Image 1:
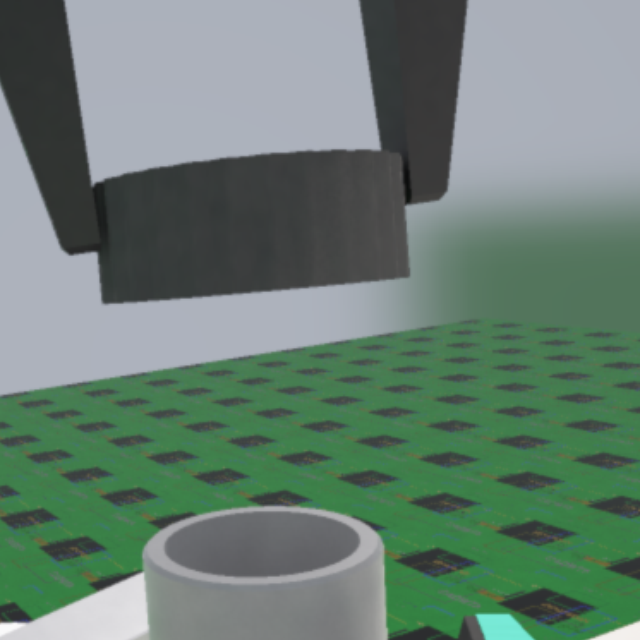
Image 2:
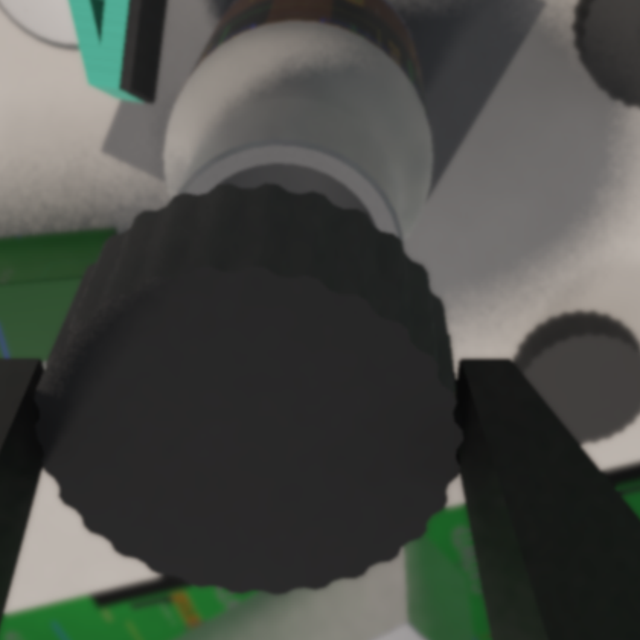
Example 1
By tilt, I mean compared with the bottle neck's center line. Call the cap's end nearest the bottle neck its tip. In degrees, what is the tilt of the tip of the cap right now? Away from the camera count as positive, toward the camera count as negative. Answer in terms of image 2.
-5°

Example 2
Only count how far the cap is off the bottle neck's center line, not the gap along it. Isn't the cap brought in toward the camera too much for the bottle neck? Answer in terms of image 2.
Yes

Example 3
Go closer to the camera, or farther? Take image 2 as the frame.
Farther.
